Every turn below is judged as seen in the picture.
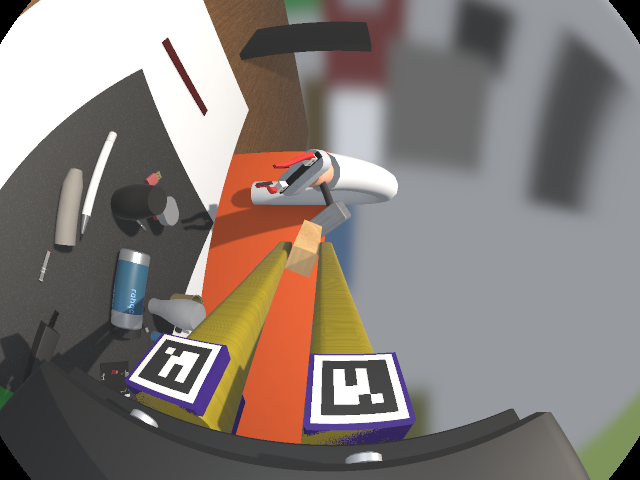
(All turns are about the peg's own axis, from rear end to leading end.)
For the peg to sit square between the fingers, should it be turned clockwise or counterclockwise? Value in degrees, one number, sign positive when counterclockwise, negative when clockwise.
21
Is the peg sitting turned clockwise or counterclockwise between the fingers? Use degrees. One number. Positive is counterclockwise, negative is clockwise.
-21
